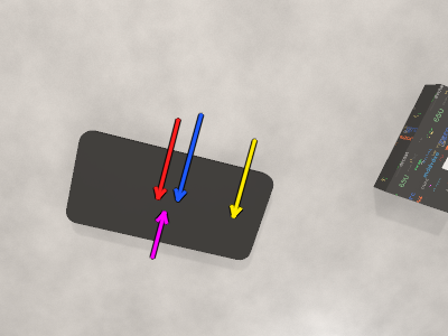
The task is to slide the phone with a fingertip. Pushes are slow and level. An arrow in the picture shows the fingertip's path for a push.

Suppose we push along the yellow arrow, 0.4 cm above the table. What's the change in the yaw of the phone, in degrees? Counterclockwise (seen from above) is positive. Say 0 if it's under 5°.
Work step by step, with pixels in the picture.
The push goes from (254, 140) to (233, 216).
In the picture, it goes mostly down.
The center of mass is at (168, 197).
The push's line passes right of the center of mass.
Pushing down, right of the center of mass, turns it clockwise.
Answer: -26
